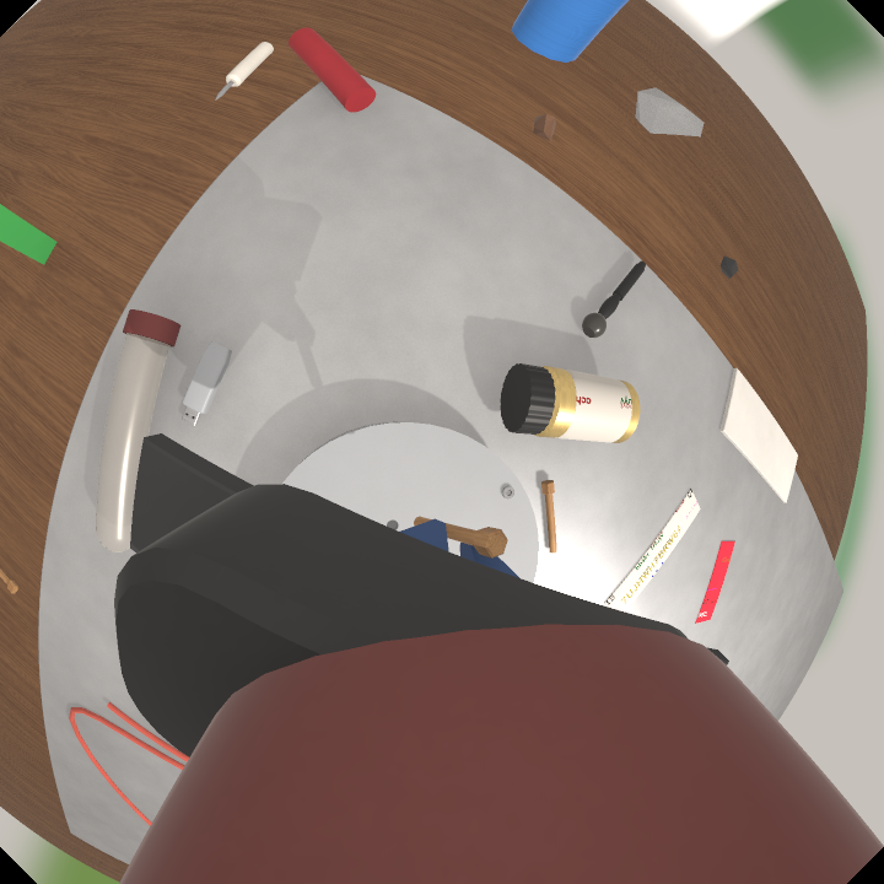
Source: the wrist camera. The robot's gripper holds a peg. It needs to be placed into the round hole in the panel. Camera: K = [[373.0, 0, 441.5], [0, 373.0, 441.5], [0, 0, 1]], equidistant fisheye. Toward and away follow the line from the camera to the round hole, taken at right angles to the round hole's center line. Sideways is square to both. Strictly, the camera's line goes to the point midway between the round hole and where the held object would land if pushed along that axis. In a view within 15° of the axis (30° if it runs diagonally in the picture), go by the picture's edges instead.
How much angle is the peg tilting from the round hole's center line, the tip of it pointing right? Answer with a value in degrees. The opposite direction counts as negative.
-18

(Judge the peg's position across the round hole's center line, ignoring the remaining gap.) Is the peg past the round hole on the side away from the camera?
No

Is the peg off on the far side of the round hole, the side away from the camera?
No

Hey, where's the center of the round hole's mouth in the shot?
[392, 525]

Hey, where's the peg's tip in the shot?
[419, 522]

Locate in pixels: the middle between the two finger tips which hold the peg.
[452, 534]

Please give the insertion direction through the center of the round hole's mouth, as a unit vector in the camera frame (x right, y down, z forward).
[-0.26, -0.07, 0.96]

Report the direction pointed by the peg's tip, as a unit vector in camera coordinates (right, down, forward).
[-0.53, 0.05, 0.84]

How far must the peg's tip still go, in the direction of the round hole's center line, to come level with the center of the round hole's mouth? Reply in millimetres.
30.7 mm

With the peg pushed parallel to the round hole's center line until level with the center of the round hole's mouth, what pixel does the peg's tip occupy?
[404, 502]

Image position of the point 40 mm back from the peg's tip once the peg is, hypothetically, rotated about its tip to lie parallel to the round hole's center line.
[453, 567]
